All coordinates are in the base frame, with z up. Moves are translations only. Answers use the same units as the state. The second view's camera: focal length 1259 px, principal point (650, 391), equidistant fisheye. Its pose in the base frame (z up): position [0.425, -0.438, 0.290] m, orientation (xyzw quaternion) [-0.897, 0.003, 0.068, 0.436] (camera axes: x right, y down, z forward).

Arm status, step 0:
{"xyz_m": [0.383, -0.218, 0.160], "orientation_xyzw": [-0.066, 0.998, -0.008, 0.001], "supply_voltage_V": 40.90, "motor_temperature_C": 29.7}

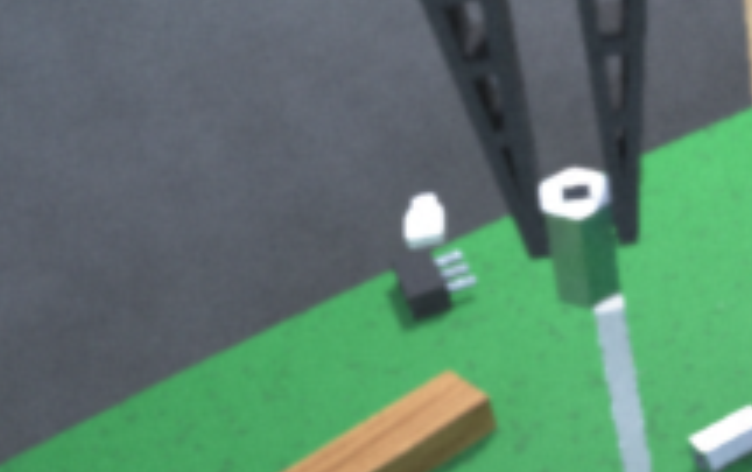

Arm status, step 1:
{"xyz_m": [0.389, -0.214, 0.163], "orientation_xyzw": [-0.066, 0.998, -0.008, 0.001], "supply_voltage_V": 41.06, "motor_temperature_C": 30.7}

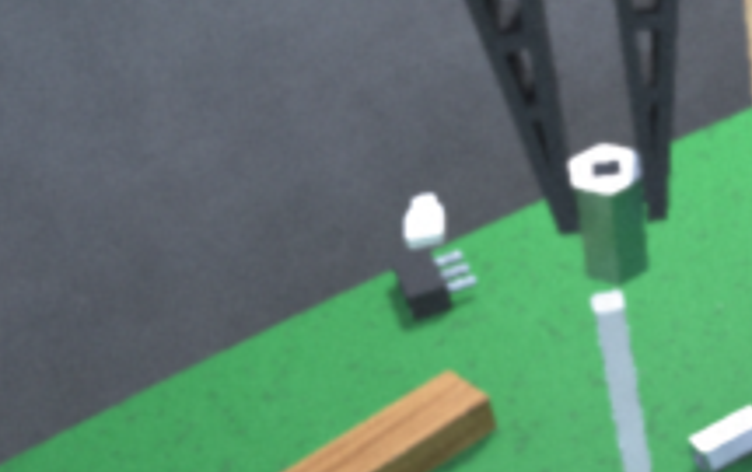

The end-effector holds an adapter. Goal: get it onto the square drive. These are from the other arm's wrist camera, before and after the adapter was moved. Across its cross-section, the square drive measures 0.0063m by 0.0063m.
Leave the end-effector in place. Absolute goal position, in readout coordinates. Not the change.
[0.389, -0.214, 0.163]
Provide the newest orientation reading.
[-0.066, 0.998, -0.008, 0.001]
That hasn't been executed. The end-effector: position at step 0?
[0.383, -0.218, 0.160]
